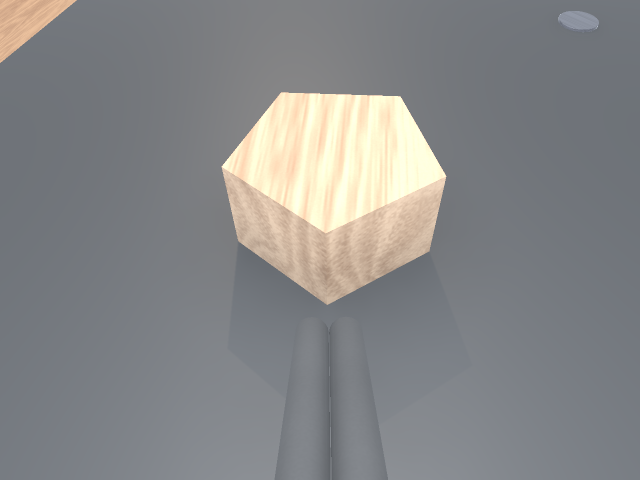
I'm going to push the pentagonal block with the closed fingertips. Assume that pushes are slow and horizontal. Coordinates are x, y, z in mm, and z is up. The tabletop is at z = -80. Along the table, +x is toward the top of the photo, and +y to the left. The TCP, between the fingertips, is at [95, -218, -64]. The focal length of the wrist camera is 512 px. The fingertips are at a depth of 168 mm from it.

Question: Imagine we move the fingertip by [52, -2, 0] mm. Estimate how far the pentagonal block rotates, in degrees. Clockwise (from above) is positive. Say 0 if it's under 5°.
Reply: 0
